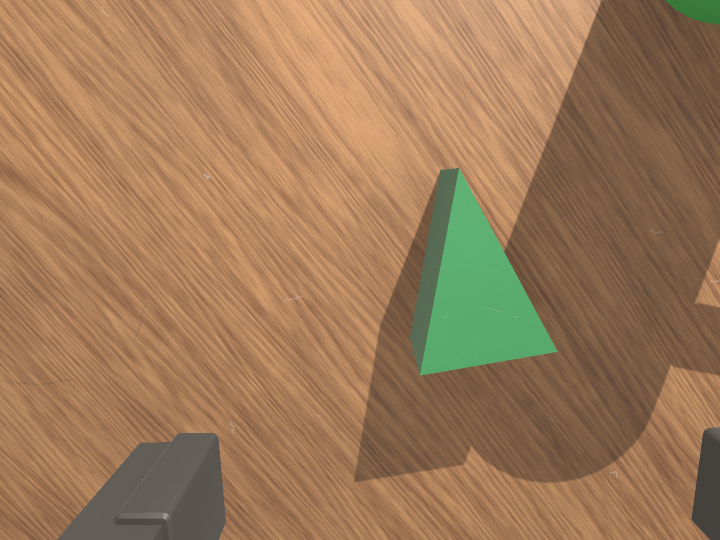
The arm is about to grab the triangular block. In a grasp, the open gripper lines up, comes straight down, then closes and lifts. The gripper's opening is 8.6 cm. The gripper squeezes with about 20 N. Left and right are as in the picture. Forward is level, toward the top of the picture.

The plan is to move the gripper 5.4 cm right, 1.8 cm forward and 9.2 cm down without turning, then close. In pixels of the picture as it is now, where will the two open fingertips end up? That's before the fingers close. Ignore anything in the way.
(440, 277) and (675, 273)

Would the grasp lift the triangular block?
No.
